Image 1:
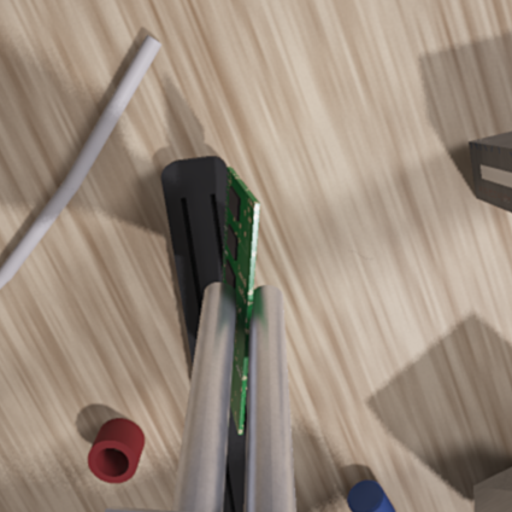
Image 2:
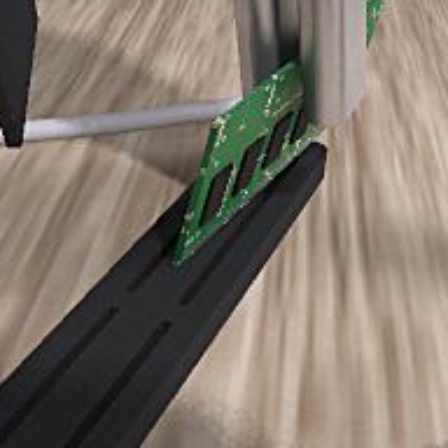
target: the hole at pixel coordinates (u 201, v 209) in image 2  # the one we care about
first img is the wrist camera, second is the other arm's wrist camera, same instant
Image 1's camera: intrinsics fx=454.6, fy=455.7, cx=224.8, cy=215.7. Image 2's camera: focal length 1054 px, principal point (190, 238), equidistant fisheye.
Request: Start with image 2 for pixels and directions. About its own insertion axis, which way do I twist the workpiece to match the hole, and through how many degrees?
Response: Counterclockwise, through 10 degrees.

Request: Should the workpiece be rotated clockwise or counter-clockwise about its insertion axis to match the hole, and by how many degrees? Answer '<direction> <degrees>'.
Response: counter-clockwise 10

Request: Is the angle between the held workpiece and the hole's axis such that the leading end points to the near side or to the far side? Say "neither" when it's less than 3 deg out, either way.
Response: Far side

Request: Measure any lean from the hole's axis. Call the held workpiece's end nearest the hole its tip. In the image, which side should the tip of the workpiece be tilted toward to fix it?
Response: Right

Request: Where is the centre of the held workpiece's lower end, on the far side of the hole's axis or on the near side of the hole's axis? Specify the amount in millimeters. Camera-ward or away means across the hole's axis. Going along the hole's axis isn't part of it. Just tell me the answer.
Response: Far side, 9 mm

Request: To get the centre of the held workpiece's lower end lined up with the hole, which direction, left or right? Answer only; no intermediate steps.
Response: Left

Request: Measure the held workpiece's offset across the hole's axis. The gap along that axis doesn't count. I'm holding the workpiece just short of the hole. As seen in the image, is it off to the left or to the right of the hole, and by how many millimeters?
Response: To the right, 16 mm

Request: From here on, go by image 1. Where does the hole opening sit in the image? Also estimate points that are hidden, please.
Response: (199, 299)

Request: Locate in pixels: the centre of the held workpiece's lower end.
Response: (224, 272)

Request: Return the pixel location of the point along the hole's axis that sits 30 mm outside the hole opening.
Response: (189, 334)

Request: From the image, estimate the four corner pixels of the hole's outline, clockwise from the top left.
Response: (180, 201), (186, 200), (216, 388), (210, 388)

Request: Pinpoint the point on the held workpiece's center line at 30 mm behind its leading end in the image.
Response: (241, 315)

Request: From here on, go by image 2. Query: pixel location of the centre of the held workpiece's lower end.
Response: (268, 178)

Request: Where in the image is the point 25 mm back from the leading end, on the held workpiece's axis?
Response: (295, 98)

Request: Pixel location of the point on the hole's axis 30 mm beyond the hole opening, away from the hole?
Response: (210, 94)

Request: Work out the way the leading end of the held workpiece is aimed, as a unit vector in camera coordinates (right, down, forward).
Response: [-0.21, 0.72, 0.66]

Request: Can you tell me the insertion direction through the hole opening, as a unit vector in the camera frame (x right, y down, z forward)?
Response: [-0.06, 0.88, 0.47]

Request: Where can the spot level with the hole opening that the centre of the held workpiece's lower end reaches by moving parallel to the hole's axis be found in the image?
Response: (266, 200)

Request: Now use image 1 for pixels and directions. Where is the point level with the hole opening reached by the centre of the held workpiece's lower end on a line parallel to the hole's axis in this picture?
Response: (225, 267)

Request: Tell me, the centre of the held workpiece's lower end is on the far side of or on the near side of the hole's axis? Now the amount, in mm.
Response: Near side, 16 mm

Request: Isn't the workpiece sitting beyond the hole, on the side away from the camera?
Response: No
